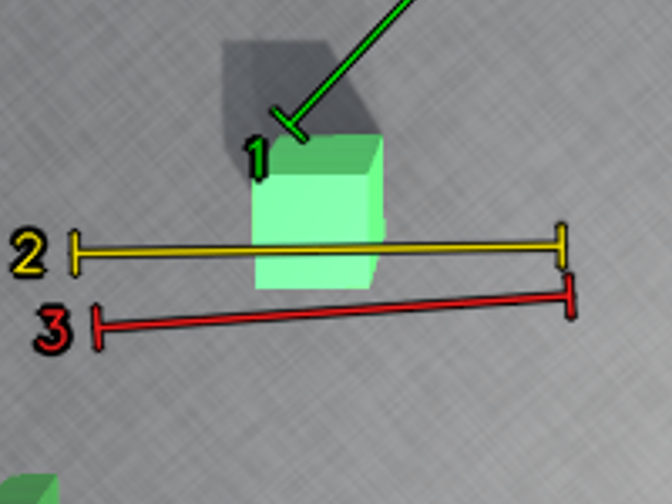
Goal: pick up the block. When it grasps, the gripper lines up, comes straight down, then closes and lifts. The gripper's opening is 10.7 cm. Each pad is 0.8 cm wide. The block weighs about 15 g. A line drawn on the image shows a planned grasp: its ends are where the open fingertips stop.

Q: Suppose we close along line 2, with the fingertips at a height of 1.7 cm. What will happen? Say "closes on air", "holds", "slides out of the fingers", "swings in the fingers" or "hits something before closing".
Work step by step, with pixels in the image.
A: Open fingertips: (75, 253) and (561, 246)
Way in: clear.
The fingers overlap it by 1.0 cm from their tips.
Width at the pads: 2.3 cm
Once gripped, the pads press on it head-on.
Weight: about 15 g
Center of mass: (322, 207), 0.8 cm horizontally from the middle of where it's gripped
The pads can hold that.
Answer: holds
